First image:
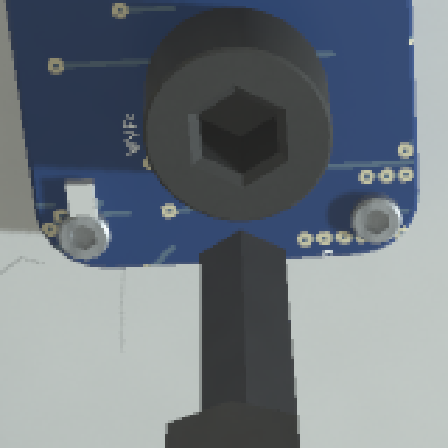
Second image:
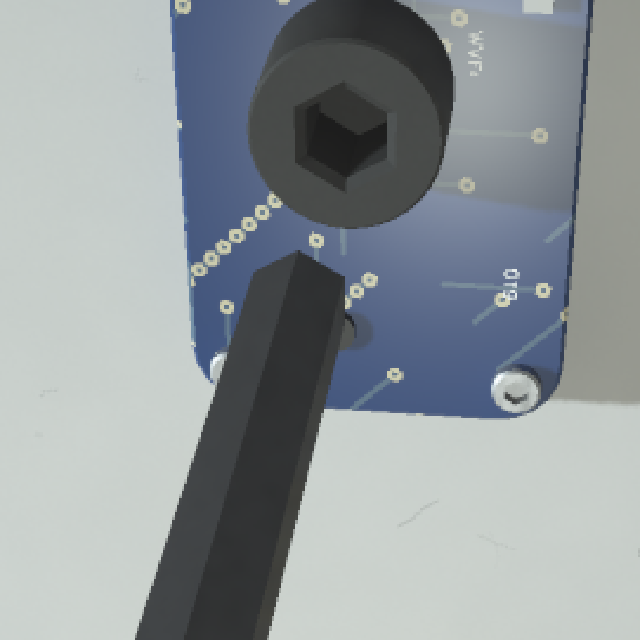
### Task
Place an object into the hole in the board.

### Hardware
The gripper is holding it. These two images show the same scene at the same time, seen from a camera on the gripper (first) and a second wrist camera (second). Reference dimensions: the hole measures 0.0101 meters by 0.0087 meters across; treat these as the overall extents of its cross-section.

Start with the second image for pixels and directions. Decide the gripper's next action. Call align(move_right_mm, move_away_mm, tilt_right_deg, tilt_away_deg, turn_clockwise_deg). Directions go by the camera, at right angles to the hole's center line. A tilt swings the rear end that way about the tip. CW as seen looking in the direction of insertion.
align(0.0, -0.1, 0, 0, 0)
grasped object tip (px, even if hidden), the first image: (244, 270)
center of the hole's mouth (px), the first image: (238, 137)
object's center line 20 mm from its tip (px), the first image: (248, 365)
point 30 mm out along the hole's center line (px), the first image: (243, 255)
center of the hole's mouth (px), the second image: (345, 138)
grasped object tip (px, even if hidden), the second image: (300, 294)
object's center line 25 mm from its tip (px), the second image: (258, 443)
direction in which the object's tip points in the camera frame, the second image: [0.12, -0.67, 0.73]
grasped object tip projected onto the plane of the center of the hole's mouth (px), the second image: (345, 138)
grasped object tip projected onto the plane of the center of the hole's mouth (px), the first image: (238, 136)
